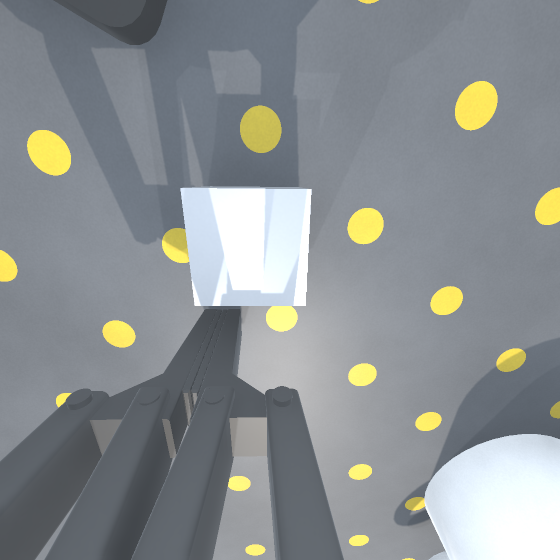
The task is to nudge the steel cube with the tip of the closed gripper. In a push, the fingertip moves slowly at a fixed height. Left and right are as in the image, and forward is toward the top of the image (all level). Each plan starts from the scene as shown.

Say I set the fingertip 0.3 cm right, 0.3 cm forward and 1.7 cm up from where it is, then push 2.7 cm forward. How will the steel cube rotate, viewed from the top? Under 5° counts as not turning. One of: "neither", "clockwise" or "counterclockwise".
clockwise

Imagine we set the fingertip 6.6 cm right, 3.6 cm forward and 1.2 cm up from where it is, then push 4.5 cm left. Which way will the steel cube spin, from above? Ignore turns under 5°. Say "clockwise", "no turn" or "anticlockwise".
no turn

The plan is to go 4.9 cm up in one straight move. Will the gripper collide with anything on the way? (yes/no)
no
